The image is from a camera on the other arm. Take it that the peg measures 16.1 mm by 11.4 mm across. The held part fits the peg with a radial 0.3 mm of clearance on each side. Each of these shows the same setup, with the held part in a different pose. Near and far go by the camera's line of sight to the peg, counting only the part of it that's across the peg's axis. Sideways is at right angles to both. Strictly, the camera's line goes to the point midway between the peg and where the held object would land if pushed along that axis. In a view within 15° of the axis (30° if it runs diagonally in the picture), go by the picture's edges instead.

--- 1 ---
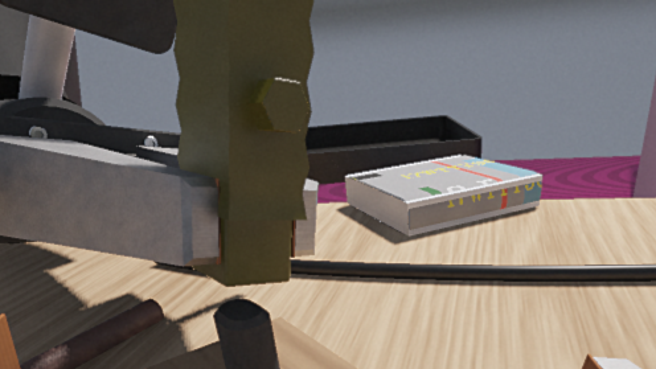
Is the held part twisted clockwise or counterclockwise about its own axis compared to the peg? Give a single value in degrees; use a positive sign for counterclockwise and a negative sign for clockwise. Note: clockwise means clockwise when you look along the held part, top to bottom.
0.3
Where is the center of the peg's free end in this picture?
(240, 309)
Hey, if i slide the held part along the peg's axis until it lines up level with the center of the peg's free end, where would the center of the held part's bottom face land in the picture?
(246, 307)

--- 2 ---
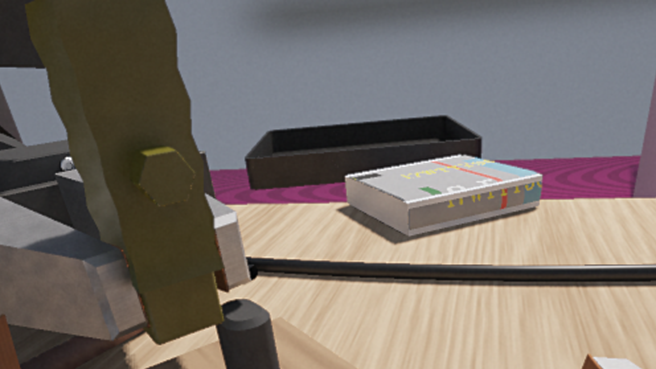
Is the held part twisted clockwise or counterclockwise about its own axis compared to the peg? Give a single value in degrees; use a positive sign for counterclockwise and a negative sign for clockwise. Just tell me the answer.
0.1
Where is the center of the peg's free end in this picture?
(240, 309)
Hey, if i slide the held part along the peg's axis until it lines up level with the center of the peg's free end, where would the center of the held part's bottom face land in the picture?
(177, 319)
